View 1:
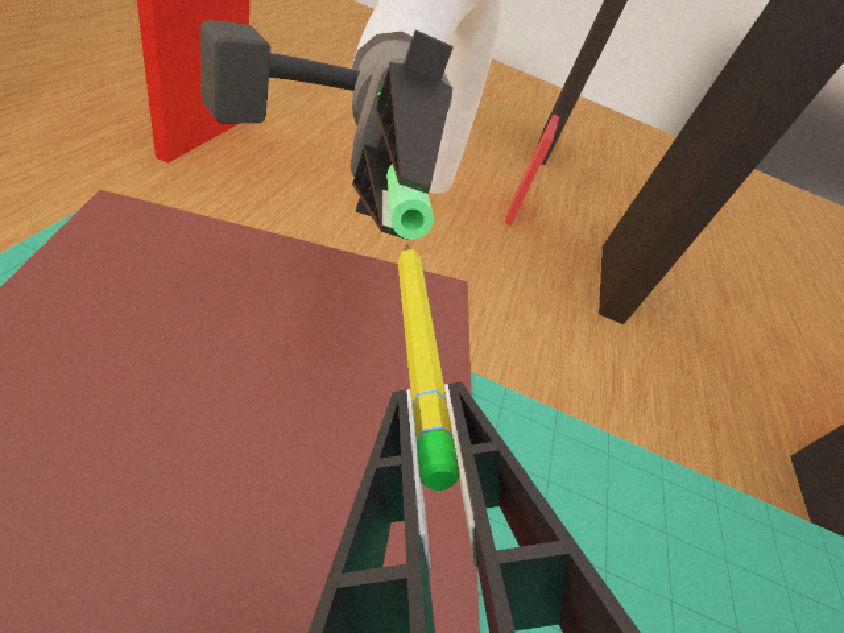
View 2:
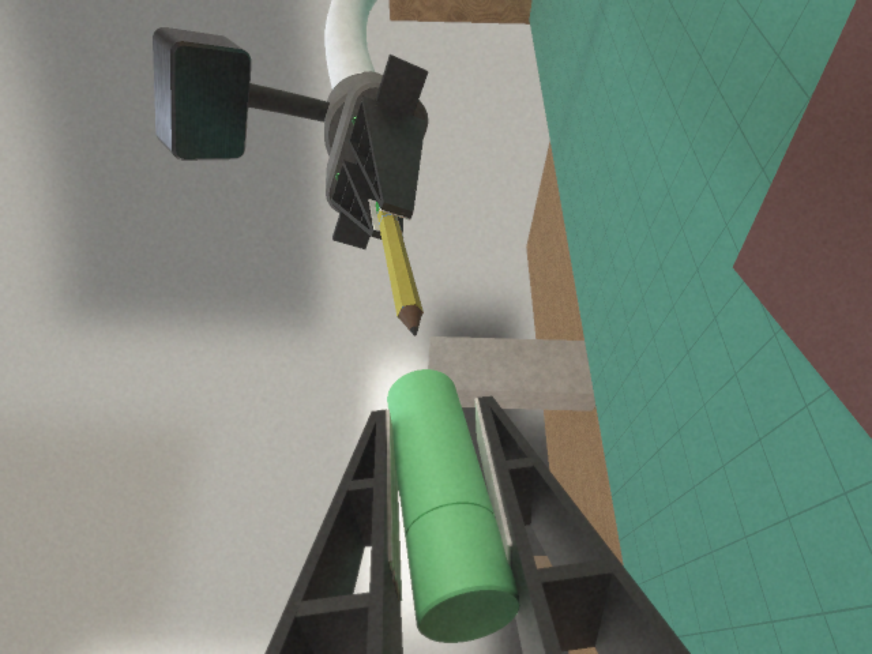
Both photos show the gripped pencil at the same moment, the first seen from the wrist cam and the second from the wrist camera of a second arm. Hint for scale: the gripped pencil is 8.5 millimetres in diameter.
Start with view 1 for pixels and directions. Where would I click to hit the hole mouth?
(412,219)
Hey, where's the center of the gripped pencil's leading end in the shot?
(407,245)
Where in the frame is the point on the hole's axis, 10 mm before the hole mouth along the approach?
(414,229)
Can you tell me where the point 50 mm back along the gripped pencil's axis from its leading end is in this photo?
(417,319)
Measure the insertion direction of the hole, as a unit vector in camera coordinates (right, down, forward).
[-0.09, -0.57, 0.81]
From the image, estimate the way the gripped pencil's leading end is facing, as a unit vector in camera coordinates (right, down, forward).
[-0.09, -0.57, 0.81]
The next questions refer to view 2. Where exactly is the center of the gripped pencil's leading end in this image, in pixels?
(415,335)
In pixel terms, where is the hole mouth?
(421,396)
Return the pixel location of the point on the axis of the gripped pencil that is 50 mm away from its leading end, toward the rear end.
(397,259)
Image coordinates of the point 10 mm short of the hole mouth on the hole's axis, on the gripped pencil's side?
(416,372)
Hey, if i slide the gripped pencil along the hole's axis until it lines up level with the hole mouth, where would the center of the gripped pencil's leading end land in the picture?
(427,385)
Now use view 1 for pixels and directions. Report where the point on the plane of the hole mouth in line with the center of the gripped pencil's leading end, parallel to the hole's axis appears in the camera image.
(403,221)
